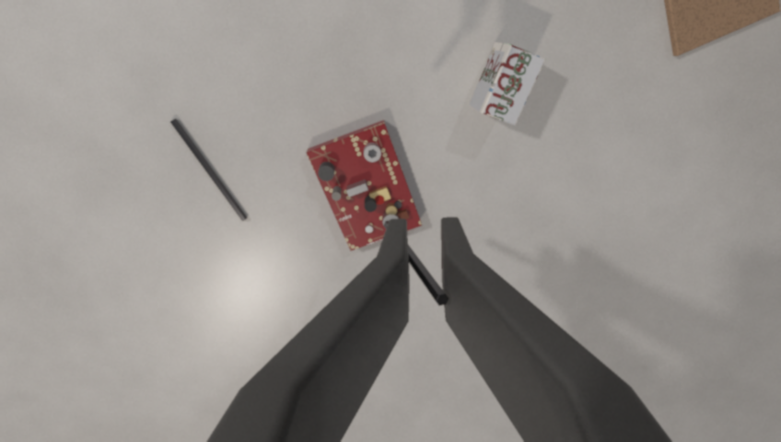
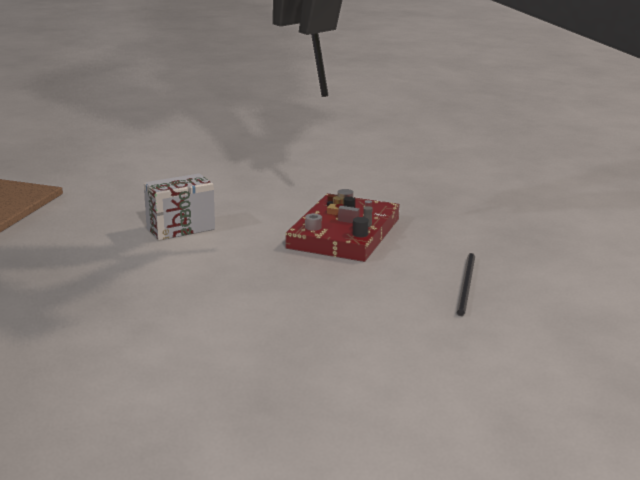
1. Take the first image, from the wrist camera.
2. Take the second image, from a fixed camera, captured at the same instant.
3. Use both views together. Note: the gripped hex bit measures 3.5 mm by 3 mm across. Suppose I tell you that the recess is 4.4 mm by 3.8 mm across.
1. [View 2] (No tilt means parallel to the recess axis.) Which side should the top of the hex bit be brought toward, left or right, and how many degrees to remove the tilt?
Right, 10°
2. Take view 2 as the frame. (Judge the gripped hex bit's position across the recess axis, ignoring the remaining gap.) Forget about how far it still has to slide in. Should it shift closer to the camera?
Yes
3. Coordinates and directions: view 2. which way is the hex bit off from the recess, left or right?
right
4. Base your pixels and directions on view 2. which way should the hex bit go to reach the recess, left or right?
left
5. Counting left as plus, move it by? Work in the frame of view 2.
4.4 mm
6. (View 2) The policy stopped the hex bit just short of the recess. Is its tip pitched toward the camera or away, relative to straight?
Its tip is pitched toward the camera.
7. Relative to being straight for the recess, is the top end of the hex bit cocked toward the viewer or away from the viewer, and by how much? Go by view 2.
Away from the viewer, 4°
